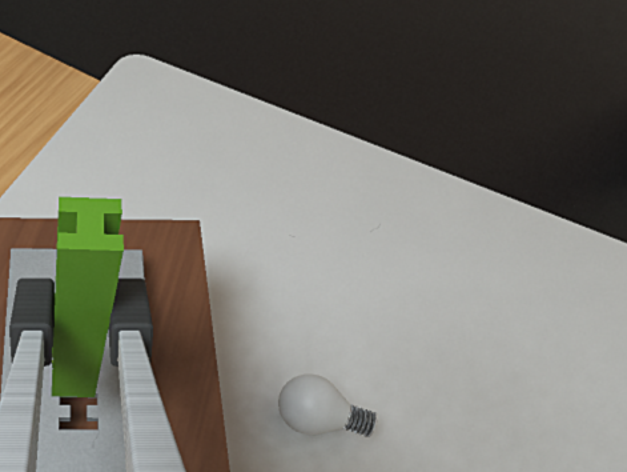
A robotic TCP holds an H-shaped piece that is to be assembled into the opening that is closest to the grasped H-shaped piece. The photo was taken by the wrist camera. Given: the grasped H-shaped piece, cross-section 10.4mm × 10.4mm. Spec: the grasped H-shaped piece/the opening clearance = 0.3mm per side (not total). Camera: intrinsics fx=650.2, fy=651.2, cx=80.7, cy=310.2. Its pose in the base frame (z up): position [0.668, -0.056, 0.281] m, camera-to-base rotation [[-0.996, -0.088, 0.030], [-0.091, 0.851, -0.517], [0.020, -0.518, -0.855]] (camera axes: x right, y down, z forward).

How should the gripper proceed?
Swing the H-shaped piece's upper end 2 degrees left, pivoting on its tip. Move the H-shaped piece 1.7 mm right and 2.8 mm to the far side. Then slide it straight in.

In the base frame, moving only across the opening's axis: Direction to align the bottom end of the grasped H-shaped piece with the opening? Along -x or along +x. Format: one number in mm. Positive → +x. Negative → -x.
-1.5

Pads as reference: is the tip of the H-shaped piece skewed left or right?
Left

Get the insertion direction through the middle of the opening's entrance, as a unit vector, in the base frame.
[0.00, 0.00, -1.00]

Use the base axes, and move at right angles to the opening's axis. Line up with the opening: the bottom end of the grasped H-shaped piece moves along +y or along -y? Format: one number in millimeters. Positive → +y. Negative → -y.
-2.9

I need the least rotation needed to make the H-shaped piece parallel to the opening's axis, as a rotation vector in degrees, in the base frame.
[1, 2, 0]

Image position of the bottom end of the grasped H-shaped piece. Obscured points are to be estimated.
(73, 376)

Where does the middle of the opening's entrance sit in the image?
(78, 411)

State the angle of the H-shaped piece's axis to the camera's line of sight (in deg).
24 degrees

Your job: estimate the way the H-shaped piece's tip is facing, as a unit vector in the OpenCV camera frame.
[-0.06, 0.49, 0.87]

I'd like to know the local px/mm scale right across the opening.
3.5

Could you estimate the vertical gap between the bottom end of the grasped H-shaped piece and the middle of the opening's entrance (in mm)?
28.3 mm

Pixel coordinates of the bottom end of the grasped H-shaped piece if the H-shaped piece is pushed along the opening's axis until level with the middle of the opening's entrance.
(72, 420)

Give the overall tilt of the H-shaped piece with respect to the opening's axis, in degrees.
3 degrees
